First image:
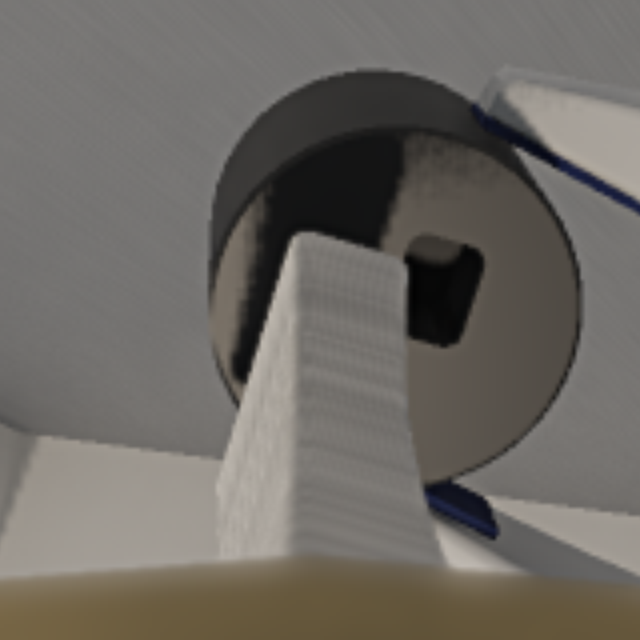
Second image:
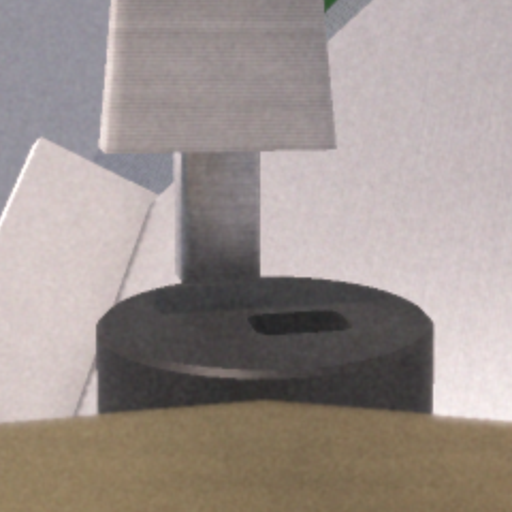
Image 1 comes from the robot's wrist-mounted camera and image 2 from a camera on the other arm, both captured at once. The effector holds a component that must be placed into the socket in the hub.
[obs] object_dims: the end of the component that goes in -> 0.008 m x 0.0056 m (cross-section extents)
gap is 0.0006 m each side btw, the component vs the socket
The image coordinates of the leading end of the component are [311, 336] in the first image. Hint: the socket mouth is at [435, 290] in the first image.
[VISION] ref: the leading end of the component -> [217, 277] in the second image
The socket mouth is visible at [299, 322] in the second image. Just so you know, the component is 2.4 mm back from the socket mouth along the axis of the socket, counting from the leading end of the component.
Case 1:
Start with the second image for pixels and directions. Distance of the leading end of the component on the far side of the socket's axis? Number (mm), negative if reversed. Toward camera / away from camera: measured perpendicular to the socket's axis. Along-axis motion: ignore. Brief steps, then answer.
The second image: tip at [217, 277], socket at [299, 322]
The first image: tip at [311, 336], socket at [435, 290]
Let g be the gap along the axis, d the offset away from the second image's camera, and s the offset to the right in the second image
s ≈ -7.8 mm
In the second image it looks 4.4 mm out along the axis: 0.96 g + 0.29 d + 0.01 s = 4.4
In the first image it looks 0.1 mm out along the axis: 0.29 g - 0.72 d - 0.63 s = 0.1
Solving: g = 2.4 mm, d = 7.6 mm
Answer: 7.6

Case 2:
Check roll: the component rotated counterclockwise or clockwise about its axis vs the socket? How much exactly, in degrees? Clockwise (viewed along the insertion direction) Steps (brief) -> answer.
Across its tip, its midline runs from [177, 279] to [256, 275]
Matched to the socket, that would run from [177, 279] to [256, 275]
So it's rolled about 0°
Answer: 0°
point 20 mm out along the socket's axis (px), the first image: [461, 364]
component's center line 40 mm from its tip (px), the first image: [311, 505]
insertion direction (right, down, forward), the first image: [-0.01, -0.17, 0.99]
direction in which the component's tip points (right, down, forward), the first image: [0.03, -0.14, 0.99]
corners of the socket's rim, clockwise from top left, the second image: [243, 315], [336, 309], [357, 329], [258, 336]
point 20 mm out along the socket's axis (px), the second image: [299, 107]
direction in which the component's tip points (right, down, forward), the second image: [0.00, 1.00, 0.08]
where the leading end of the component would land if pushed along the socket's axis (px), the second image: [217, 300]
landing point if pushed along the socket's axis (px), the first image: [310, 328]
